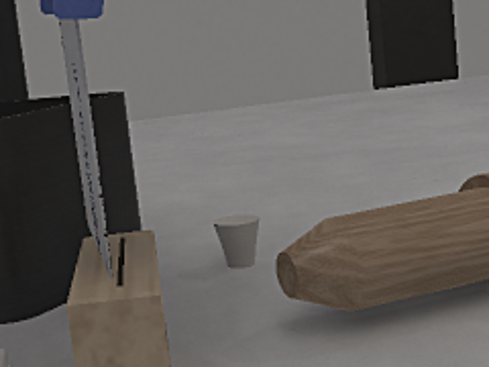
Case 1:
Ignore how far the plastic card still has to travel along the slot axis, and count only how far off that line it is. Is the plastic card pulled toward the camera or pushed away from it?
pushed
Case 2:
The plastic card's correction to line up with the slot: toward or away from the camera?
Toward
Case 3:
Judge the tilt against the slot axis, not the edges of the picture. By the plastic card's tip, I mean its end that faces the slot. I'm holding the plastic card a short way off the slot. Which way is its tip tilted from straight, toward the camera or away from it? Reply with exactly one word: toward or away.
away
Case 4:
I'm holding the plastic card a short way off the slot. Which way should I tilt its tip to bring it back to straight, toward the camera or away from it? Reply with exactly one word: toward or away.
toward
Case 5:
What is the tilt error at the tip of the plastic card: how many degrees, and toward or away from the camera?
4.6° away from the camera
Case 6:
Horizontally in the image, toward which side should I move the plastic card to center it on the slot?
The right.
